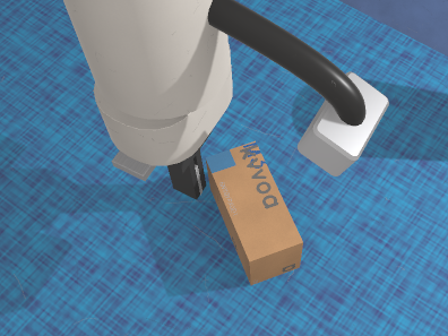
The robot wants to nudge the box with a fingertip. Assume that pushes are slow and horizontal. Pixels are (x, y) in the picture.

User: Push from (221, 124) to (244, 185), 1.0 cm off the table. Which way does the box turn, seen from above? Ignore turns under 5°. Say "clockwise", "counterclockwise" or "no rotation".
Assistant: no rotation
